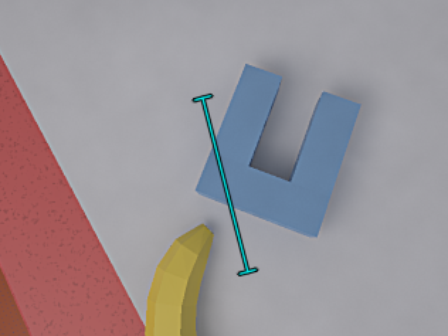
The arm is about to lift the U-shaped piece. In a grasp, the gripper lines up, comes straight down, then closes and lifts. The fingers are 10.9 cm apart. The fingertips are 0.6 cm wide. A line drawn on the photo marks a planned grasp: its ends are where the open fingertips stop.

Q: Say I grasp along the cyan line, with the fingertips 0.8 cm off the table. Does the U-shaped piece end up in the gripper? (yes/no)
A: no
